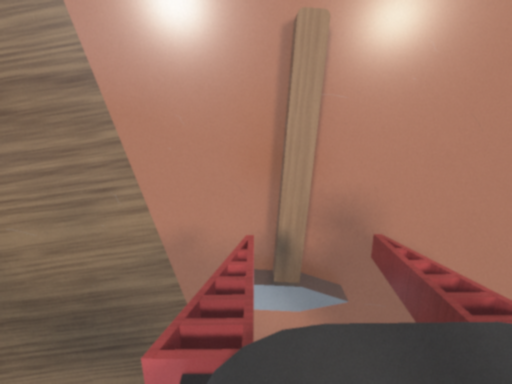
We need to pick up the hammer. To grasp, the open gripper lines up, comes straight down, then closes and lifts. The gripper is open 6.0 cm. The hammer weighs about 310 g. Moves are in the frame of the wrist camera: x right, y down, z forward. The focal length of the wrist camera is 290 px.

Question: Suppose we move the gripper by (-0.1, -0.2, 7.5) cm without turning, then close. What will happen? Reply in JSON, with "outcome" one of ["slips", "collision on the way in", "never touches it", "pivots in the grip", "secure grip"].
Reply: {"outcome": "secure grip"}

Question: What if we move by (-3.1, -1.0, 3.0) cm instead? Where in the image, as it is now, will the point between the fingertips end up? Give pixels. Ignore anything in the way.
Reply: (253, 220)

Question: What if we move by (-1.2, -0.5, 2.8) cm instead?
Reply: (283, 229)

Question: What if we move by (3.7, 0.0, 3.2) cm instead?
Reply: (362, 236)

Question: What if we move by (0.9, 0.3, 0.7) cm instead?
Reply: (326, 248)

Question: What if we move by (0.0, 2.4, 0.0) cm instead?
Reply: (313, 293)

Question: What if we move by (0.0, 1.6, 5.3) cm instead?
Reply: (298, 255)

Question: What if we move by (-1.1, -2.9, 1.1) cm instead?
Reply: (288, 188)
